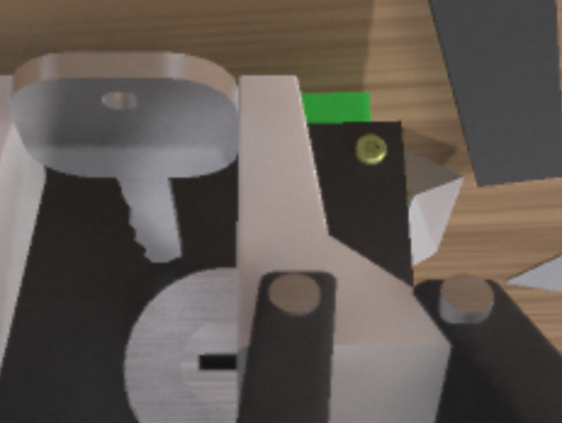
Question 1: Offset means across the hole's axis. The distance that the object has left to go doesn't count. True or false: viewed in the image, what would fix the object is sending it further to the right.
True
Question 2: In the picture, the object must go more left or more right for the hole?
More right
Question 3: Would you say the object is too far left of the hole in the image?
Yes
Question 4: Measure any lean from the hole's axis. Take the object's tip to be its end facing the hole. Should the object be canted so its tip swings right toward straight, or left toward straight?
Right
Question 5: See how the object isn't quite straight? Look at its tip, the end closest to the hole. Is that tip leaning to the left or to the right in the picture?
Left
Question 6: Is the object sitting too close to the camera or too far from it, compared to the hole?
Too far
